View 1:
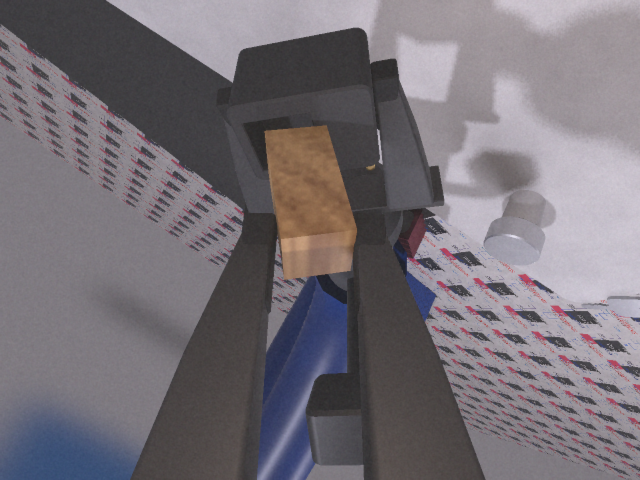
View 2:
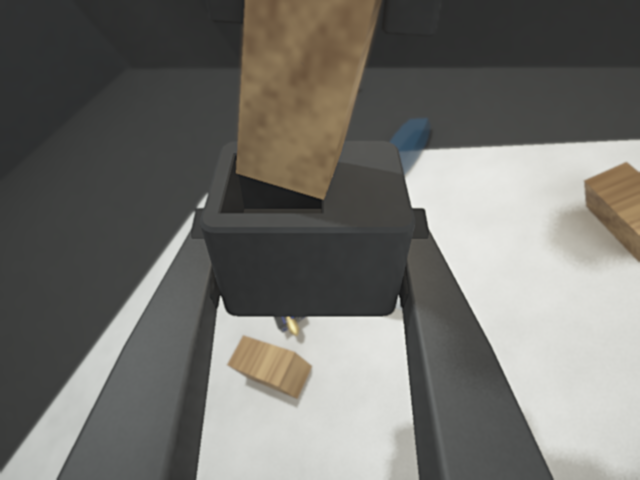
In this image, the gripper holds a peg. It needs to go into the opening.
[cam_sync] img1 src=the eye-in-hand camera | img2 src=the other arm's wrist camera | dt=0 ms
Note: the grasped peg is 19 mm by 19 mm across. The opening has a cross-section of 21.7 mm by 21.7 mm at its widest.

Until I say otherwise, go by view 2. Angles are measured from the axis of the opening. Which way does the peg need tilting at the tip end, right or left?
Right
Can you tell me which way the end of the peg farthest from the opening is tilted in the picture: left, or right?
Right
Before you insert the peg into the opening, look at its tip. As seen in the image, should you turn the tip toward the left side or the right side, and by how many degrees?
The right side, 10.7 degrees
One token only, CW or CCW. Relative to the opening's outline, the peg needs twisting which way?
CCW
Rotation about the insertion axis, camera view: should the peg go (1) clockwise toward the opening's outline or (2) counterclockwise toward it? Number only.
2
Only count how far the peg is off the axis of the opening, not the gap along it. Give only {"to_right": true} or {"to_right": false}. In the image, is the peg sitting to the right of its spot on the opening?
{"to_right": true}
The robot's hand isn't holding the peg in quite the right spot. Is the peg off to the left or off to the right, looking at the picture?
It's off to the right.
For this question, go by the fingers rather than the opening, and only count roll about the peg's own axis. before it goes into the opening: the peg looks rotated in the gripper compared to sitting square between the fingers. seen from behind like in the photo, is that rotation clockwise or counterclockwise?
clockwise
